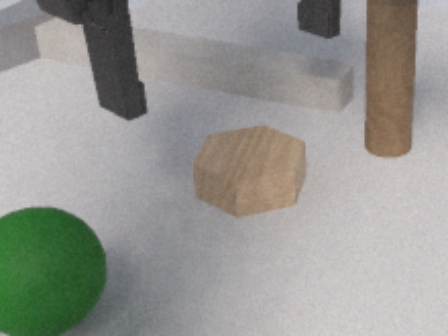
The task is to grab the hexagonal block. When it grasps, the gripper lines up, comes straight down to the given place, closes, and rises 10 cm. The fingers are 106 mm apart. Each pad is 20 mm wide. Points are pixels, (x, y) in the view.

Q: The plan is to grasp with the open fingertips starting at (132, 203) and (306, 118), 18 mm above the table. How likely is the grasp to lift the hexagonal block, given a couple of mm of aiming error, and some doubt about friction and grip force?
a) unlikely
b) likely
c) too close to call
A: c
